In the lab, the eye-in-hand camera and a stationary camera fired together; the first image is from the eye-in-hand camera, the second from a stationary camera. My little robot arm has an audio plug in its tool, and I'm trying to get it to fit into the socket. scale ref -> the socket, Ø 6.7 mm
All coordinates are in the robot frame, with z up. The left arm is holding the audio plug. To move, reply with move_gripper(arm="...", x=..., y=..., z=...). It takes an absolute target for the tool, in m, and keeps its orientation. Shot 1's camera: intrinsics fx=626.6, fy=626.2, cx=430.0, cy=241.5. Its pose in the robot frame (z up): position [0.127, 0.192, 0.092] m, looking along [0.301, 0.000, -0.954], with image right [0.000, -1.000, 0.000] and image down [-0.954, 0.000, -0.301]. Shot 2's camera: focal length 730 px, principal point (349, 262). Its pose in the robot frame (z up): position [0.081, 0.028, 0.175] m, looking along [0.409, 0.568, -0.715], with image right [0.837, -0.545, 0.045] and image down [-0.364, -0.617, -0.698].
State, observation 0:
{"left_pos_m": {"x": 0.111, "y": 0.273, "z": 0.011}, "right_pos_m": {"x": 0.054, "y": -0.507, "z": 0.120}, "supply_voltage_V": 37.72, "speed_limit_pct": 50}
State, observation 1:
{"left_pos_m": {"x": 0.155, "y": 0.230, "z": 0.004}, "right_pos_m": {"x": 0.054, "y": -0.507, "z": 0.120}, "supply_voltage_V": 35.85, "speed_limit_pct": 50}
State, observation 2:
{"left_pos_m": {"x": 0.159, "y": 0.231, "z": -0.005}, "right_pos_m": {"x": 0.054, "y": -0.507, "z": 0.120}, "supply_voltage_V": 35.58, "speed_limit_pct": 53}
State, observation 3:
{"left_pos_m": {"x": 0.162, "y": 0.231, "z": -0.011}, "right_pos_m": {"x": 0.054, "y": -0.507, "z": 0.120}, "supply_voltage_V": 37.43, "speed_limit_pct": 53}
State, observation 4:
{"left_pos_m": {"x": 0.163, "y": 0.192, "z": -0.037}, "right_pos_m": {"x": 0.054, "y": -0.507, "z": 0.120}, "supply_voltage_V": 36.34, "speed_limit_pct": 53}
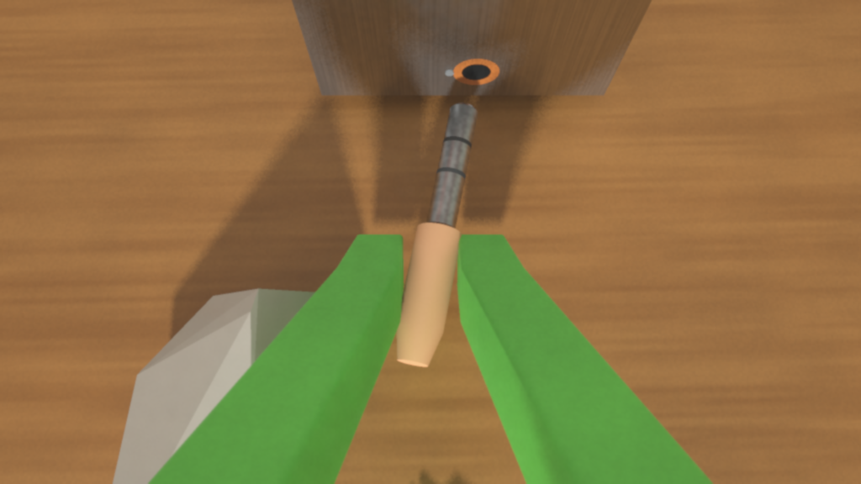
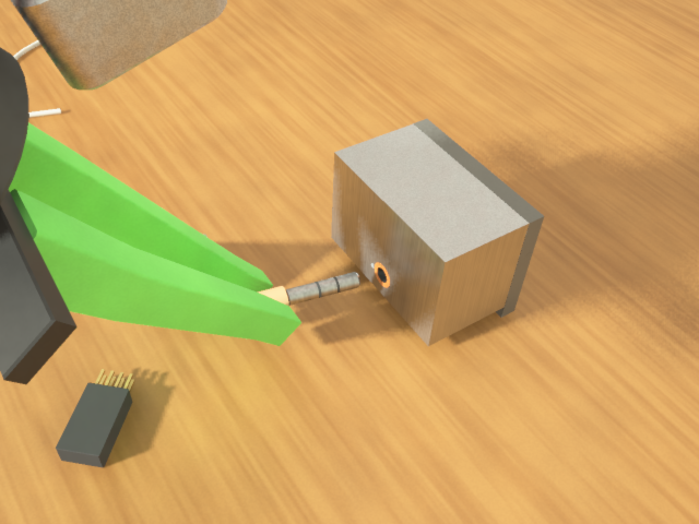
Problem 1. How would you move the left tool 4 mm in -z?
move_gripper(arm="left", x=0.163, y=0.192, z=-0.041)

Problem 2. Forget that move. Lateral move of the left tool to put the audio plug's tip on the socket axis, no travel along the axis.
move_gripper(arm="left", x=0.163, y=0.189, z=-0.037)

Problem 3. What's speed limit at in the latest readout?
53%
